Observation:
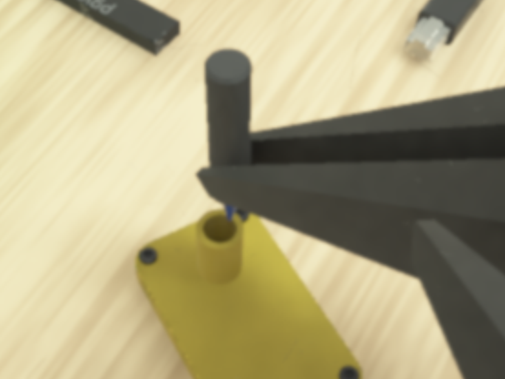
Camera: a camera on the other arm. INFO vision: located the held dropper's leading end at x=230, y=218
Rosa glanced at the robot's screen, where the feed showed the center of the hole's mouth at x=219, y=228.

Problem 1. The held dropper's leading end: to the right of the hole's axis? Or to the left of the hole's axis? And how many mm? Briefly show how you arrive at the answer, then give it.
Tip at x=230, y=218, hole at x=219, y=228
Gap along the axis ≈ 0.2 mm
Pushed straight in, it lands at x=230, y=219
Its miss has a component of 10.0 px to the right
Scale that way ≈ 3.23 px/mm
Offset = 10.0 / 3.23 = 3.1 mm
So: 3.1 mm right
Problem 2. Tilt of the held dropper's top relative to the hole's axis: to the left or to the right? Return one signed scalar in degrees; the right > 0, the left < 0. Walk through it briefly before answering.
Tip at x=230, y=218
50 mm back along its center line: x=228, y=117
If it were straight, that would be at x=232, y=113
The difference has a component of 4.2 px to the left
At about 3.78 px/mm, that's 4.2 / 3.78 = 1.1 mm
Its top leans asin(1.1 / 50) = 1° that way, so its tip points to the right
So: -1
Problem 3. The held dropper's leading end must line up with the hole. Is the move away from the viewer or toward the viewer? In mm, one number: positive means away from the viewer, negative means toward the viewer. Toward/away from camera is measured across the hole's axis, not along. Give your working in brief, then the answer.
Tip at x=230, y=218, hole at x=219, y=228
Gap along the axis ≈ 0.2 mm
Pushed straight in, it lands at x=230, y=219
Its miss has a component of 9.7 px away from the viewer
Scale that way ≈ 2.69 px/mm
Offset = 9.7 / 2.69 = 3.6 mm
So: -3.6
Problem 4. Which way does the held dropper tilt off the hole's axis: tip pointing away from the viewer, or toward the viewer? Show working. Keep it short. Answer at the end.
Tip at x=230, y=218
50 mm back along its center line: x=228, y=117
If it were straight, that would be at x=232, y=113
The difference has a component of 4.0 px toward the viewer
At about 2.88 px/mm, that's 4.0 / 2.88 = 1.4 mm
Its top leans asin(1.4 / 50) = 2° that way, so its tip points away from the viewer
So: away
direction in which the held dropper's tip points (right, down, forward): [0.04, 0.56, 0.83]
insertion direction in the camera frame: [0.01, 0.58, 0.81]
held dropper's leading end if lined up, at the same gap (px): x=219, y=228
